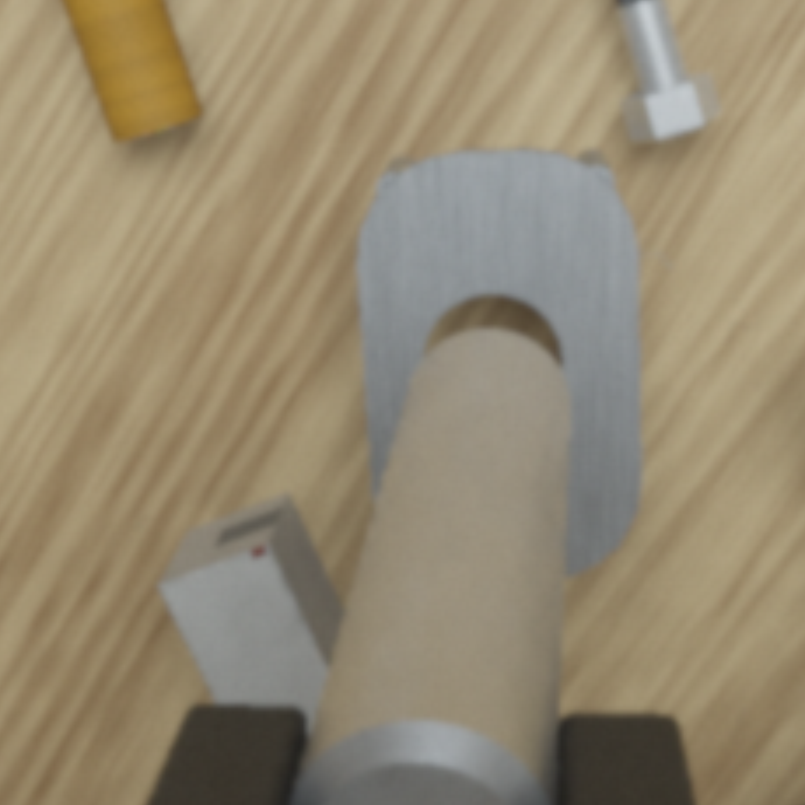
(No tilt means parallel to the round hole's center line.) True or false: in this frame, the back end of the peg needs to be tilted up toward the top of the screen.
True

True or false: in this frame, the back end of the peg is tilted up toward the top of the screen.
False

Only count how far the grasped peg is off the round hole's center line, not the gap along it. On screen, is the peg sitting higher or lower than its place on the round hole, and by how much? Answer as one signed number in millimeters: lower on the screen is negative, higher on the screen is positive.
+7.2 mm

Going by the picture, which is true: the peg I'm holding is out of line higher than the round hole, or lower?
higher

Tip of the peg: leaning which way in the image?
Right

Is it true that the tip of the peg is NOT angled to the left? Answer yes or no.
yes
